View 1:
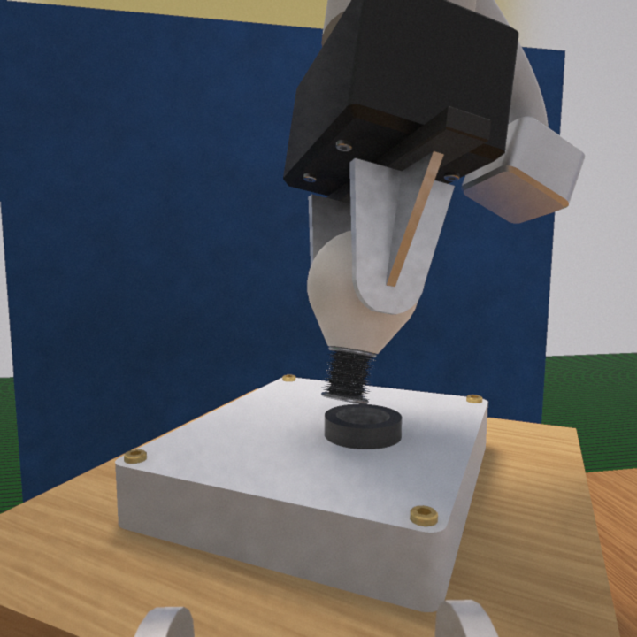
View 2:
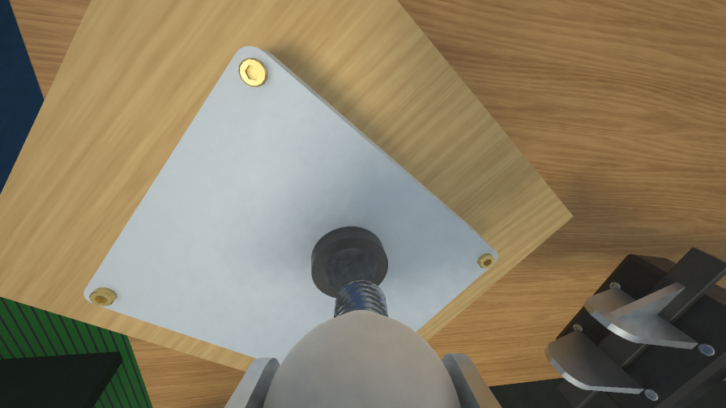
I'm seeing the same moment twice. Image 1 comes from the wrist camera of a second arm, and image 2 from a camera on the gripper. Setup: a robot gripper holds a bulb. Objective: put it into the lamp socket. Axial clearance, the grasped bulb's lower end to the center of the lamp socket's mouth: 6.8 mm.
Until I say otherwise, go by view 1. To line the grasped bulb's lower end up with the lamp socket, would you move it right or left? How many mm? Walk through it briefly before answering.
Leading end at [344, 400], lamp socket at [363, 415]
Gap along the axis ≈ 6.8 mm
Pushed straight in, it lands at [344, 419]
Its miss has a component of 18.8 px left
Scale that way ≈ 2.94 px/mm
Offset = 18.8 / 2.94 = 6.4 mm
=> right, 6.4 mm
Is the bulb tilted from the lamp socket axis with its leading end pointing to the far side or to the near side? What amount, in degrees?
near side, 13°
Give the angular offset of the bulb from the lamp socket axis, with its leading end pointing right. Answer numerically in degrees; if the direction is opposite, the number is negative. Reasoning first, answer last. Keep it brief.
Leading end at [344, 400]
30 mm back along its center line: [358, 311]
If it were straight, that would be at [345, 310]
The difference has a component of 13.4 px right
At about 3.01 px/mm, that's 13.4 / 3.01 = 4.5 mm
Its tail end leans asin(4.5 / 30) = 9° that way, so its leading end points left
=> -9
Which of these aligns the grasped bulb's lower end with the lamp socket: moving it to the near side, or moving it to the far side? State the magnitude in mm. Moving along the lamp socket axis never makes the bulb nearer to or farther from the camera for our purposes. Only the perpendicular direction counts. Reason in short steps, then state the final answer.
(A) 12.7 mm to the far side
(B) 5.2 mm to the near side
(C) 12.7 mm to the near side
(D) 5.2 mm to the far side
View 1: leading end at [344, 400], lamp socket at [363, 415]
View 2: leading end at [360, 301], lamp socket at [350, 270]
Let g be the gap along the axis, d the offset away from view 1's camera, and s the offset to the right in view 1
s ≈ -6.4 mm
In view 1 it looks 4.8 mm out along the axis: 0.95 g + 0.31 d + 0.01 s = 4.8
In view 2 it looks 1.3 mm across the axis (right is positive): -0.86 d + 0.5 s = 1.3
Solving: g = 6.8 mm, d = -5.2 mm
=> D
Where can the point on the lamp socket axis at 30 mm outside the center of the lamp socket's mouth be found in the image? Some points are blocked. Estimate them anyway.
[364, 329]
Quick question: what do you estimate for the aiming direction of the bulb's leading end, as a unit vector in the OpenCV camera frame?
[-0.17, 0.98, -0.09]
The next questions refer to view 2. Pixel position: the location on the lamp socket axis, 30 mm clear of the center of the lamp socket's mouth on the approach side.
[366, 349]
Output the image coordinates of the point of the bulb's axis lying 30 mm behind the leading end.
[361, 377]
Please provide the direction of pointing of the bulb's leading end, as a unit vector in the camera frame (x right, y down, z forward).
[-0.01, -0.24, 0.97]
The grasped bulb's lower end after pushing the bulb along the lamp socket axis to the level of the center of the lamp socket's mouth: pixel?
[357, 286]
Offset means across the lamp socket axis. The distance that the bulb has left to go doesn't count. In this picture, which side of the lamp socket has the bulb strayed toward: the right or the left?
It has strayed toward the right.
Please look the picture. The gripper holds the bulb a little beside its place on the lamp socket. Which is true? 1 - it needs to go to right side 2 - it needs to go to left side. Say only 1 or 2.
2
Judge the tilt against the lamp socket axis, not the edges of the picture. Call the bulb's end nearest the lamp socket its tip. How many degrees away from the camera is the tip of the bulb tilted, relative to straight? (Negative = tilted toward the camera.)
14°
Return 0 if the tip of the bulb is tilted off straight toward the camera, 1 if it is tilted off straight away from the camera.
1
